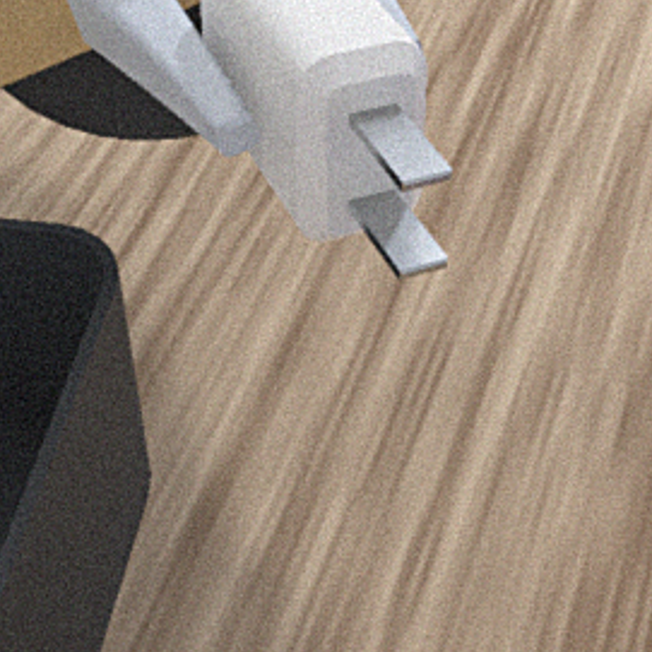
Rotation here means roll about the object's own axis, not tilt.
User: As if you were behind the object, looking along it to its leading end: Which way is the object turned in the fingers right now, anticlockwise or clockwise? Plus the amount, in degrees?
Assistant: 14 degrees anticlockwise
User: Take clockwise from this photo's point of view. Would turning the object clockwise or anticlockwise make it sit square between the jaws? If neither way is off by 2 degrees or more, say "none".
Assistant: anticlockwise
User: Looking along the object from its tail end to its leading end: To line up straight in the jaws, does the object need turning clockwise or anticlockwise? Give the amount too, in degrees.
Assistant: 14 degrees clockwise
